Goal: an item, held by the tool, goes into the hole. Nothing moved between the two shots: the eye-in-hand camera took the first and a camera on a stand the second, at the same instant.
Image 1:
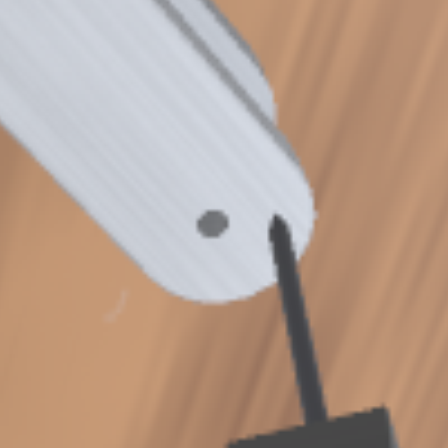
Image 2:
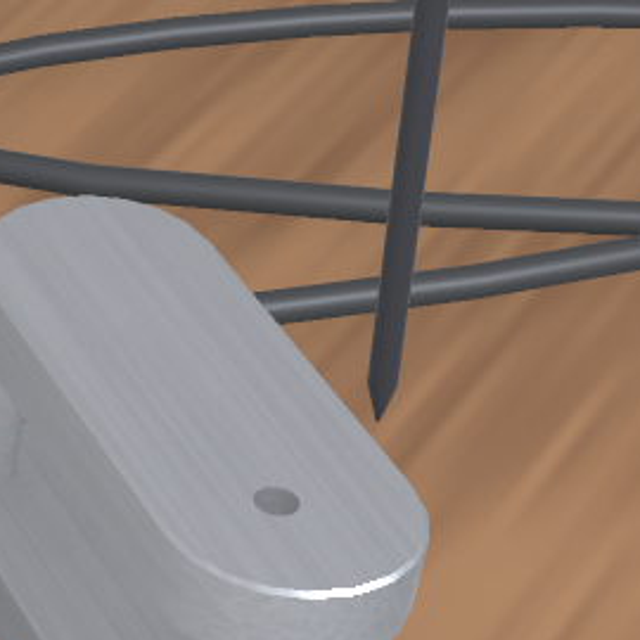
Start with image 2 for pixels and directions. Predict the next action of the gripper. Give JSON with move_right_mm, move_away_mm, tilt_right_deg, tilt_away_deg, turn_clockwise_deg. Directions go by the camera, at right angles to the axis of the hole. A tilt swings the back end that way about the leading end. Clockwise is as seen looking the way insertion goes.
{"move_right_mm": -6.1, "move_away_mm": -4.1, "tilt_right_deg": 5, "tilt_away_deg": 0, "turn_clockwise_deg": 0}
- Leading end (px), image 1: [275, 214]
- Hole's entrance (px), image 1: [212, 224]
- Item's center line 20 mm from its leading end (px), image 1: [295, 314]
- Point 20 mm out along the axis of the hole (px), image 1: [242, 320]
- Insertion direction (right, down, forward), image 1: [-0.14, -0.57, 0.81]
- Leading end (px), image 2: [377, 420]
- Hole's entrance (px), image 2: [276, 501]
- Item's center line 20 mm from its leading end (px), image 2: [407, 193]
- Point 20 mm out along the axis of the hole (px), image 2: [322, 285]
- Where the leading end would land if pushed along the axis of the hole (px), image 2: [362, 485]
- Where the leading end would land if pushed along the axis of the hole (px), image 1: [265, 186]
